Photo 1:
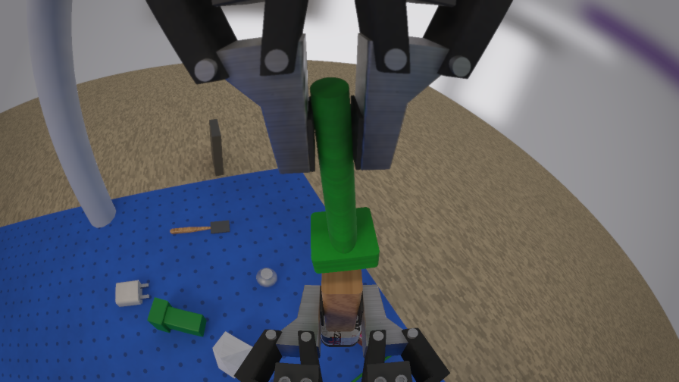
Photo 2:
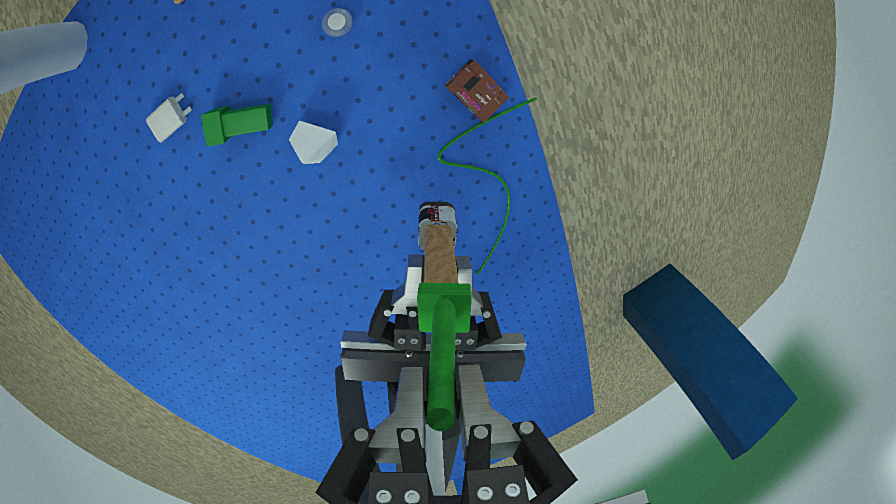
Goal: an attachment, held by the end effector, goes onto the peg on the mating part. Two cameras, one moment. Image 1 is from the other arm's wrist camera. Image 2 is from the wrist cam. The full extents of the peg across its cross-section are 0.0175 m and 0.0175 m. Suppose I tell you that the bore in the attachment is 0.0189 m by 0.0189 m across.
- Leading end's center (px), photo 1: (344, 245)
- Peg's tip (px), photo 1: (341, 276)
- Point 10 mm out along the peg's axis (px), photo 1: (342, 264)
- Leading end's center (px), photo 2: (444, 302)
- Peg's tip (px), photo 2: (441, 292)
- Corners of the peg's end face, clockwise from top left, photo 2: (425, 279), (459, 280), (455, 304), (424, 304)
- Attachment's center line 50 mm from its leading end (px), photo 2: (441, 389)
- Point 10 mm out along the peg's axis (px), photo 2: (441, 305)
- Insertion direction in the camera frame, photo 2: [-0.06, -0.57, 0.82]
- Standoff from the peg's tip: 14 mm
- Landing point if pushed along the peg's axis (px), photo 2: (443, 283)
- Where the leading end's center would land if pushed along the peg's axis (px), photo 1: (343, 263)

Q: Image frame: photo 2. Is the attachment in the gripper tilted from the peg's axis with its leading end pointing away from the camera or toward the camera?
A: Away

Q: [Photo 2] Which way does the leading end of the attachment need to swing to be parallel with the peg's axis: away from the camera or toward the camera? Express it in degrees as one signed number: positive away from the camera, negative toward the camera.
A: -2

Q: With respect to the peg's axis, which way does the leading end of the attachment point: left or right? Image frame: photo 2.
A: Right

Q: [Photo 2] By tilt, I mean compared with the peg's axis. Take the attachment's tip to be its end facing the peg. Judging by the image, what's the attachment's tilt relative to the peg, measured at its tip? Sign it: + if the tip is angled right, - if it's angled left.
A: 4°

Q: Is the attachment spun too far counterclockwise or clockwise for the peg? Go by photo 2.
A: Counterclockwise

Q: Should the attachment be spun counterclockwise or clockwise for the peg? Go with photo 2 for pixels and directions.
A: Clockwise

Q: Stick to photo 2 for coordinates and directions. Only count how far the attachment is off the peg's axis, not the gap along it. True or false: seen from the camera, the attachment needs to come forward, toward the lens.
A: False

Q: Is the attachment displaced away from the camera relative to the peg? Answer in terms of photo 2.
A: No

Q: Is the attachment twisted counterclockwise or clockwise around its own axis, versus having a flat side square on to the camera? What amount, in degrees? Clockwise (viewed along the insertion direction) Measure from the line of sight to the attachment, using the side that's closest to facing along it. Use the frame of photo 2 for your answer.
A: Counterclockwise, 1 deg

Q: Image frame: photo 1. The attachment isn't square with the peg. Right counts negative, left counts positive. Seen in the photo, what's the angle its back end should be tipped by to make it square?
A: -5°

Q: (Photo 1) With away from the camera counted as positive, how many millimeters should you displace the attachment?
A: -6 mm

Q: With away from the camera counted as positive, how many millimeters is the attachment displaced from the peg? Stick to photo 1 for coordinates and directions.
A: 6 mm
